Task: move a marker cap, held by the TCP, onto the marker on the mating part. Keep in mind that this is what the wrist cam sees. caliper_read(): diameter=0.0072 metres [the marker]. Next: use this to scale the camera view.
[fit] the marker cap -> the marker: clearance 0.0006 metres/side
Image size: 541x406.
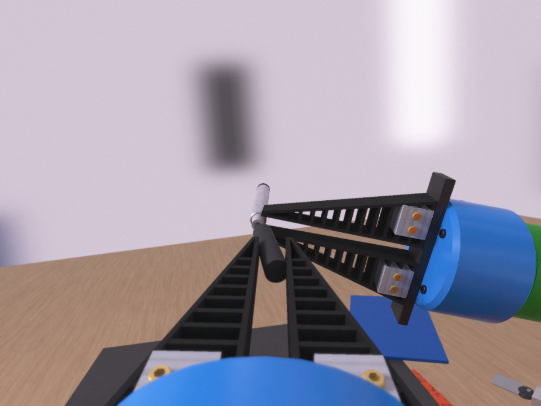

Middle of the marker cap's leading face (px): (262, 232)
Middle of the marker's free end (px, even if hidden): (256, 228)
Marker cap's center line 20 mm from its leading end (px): (267, 247)
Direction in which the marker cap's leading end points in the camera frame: [-0.17, -0.26, 0.95]
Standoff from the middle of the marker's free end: 4.3 mm
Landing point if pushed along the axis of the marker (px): (262, 229)

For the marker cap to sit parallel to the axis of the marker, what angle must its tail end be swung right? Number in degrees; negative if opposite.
-10

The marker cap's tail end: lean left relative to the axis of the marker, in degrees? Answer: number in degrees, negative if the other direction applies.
-10

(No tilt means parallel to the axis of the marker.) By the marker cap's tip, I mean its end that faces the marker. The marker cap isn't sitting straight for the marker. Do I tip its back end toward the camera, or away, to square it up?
Away

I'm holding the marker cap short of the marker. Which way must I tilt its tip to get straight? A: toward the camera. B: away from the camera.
A
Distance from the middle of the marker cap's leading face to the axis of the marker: 3.4 mm
